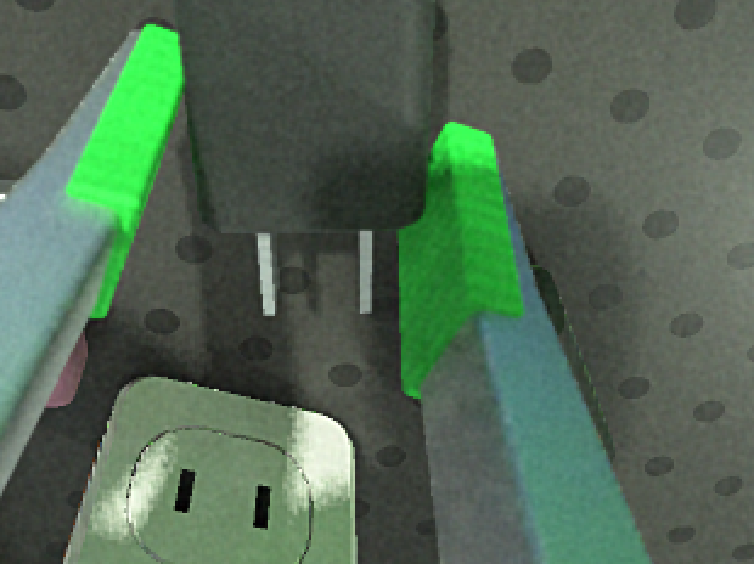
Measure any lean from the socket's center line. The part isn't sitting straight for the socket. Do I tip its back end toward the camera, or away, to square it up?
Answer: Away

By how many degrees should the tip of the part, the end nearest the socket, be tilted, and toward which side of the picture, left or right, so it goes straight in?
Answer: 20° to the left

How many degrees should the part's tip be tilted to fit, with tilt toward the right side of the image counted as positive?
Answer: -20°

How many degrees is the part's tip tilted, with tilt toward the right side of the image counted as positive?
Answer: 20°
